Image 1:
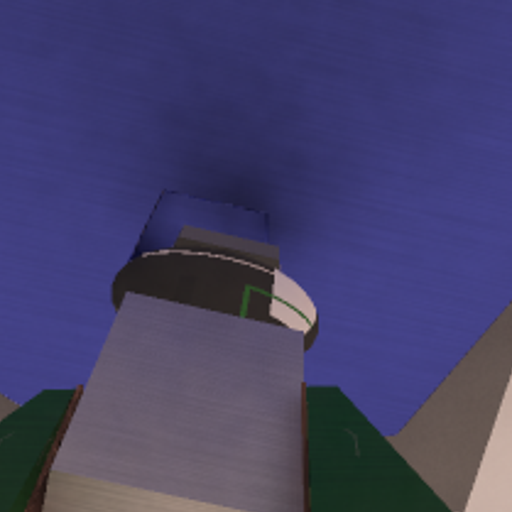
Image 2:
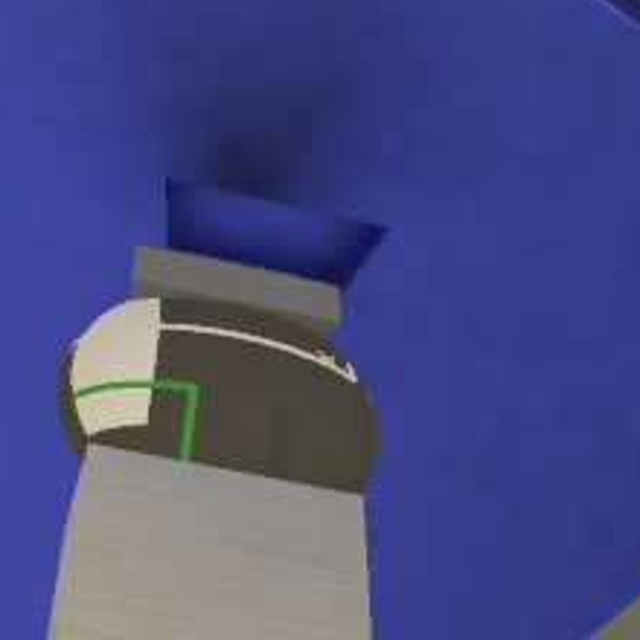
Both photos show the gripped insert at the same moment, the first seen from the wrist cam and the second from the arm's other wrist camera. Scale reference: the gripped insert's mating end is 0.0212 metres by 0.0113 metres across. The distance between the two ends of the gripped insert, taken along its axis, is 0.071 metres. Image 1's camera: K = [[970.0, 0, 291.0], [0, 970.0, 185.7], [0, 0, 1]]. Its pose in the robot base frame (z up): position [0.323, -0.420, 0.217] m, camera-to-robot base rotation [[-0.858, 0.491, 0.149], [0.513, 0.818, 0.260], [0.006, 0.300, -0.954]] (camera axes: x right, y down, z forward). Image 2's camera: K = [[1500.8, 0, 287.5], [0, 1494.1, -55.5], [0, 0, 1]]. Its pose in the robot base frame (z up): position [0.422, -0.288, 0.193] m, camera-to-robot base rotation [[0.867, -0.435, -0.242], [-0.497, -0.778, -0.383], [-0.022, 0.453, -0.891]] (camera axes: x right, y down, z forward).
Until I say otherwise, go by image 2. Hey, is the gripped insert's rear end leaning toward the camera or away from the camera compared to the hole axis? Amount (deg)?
Toward, 1°
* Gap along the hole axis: 6.4 mm
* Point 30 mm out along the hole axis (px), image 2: (251, 461)
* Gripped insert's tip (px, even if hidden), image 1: (226, 258)
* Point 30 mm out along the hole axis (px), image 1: (190, 314)
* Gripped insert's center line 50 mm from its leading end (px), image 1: (192, 421)
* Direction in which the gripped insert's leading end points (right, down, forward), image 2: [0.00, -0.45, 0.89]
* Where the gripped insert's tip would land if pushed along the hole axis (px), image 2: (230, 246)
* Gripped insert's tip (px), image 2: (227, 285)

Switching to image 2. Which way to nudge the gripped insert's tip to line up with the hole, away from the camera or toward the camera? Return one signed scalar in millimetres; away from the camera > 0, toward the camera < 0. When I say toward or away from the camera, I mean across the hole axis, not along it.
0.7

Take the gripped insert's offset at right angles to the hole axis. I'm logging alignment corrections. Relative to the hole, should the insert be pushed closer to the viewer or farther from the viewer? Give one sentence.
It should be pushed farther from the viewer.
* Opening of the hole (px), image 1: (207, 239)
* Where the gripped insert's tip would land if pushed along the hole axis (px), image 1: (228, 244)
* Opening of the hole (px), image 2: (263, 254)
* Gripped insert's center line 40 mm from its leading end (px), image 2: (208, 600)

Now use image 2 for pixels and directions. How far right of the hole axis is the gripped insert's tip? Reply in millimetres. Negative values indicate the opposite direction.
-3.7

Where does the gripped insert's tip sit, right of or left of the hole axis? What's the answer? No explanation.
Left
